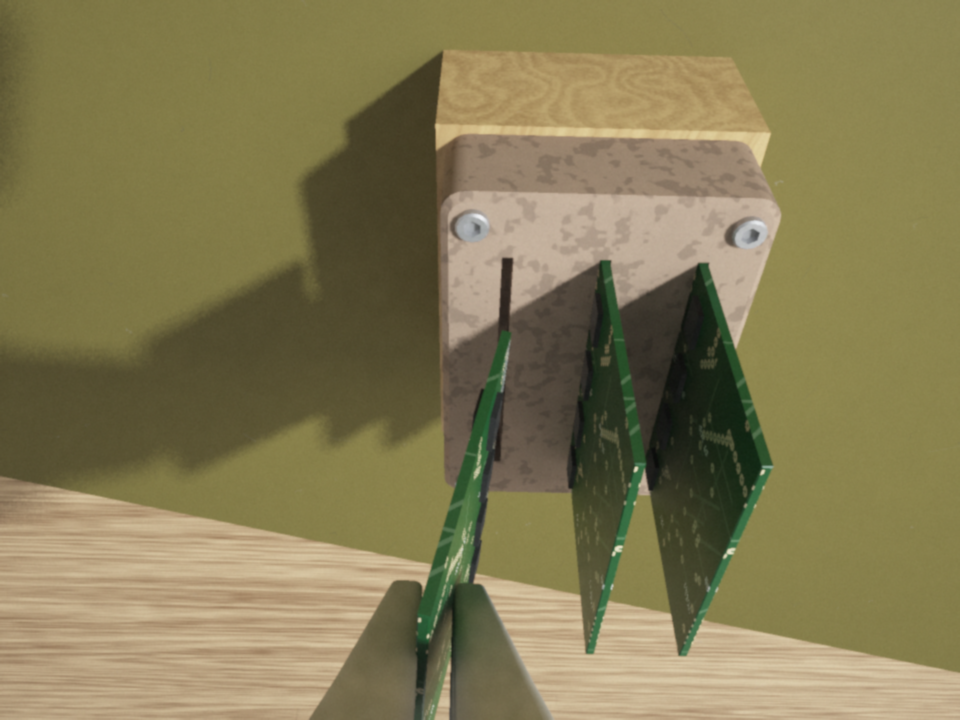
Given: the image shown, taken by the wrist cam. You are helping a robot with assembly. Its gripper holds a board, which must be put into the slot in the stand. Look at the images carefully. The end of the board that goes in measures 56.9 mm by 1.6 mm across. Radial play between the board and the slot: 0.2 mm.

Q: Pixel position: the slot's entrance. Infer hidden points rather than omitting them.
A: (501, 372)

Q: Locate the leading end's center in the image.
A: (491, 442)

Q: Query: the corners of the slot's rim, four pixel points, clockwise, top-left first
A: (501, 259), (513, 259), (500, 460), (491, 460)

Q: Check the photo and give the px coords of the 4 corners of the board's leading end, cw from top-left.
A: (501, 333), (511, 335), (483, 525), (476, 523)

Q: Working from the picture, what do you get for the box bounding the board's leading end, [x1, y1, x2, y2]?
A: [476, 333, 511, 525]

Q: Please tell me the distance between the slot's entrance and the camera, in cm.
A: 15.8 cm

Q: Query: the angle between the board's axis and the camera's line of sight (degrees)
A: 51 degrees

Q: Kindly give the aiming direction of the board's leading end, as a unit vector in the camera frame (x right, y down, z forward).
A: [0.21, -0.67, 0.71]

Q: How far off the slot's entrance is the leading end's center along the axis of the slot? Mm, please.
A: 17 mm

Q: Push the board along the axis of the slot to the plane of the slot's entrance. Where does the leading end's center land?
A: (491, 377)

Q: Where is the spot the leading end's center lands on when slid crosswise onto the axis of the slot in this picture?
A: (501, 436)

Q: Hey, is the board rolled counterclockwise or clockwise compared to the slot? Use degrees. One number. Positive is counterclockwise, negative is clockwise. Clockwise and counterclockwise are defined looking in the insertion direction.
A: -3

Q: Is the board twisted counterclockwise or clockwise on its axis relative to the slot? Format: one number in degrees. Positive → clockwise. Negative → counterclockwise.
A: 3

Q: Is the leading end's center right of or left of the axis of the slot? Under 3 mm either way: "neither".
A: neither

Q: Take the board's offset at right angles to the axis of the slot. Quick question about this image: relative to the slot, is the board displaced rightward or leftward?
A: It's displaced leftward.

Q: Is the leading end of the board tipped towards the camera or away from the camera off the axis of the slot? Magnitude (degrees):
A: away, 1 degree

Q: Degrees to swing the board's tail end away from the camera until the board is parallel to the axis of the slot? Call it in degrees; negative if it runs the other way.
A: 1

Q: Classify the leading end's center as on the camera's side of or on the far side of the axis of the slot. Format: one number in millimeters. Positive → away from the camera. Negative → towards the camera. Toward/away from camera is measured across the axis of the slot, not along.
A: 2

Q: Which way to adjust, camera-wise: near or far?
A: Near.

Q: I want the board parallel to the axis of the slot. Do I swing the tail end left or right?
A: right

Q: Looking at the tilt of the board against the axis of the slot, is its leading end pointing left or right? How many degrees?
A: right, 12 degrees
